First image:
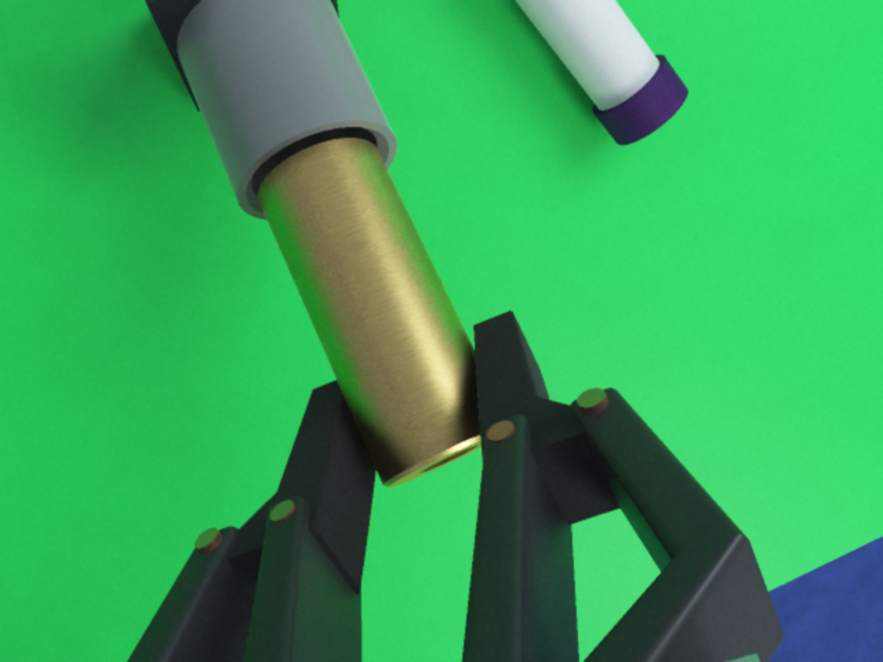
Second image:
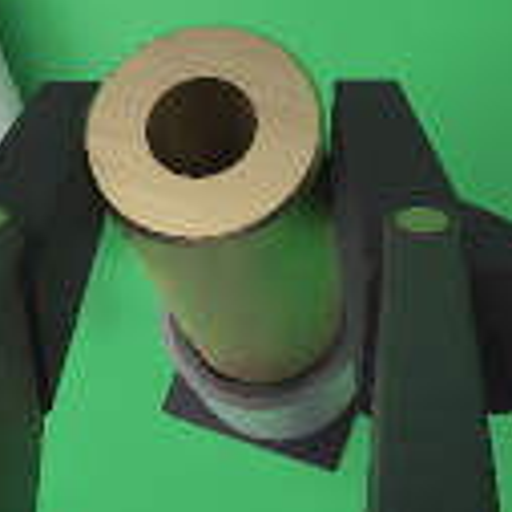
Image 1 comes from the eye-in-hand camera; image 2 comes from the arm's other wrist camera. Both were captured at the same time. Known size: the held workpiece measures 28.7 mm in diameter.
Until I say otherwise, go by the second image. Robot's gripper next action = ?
It's lined up and straight, so slide it straight in.
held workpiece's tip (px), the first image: (319, 177)
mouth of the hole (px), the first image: (319, 174)
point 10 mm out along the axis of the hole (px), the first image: (336, 212)
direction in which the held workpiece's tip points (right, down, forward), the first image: [-0.42, -0.88, 0.21]
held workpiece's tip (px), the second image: (262, 304)
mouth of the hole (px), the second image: (261, 306)
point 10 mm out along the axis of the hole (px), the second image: (255, 290)
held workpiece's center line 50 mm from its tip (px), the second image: (223, 191)
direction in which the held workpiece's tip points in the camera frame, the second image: [0.11, 0.43, 0.90]
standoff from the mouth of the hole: 1 mm
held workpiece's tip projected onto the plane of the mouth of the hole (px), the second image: (262, 305)
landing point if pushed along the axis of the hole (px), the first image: (318, 175)
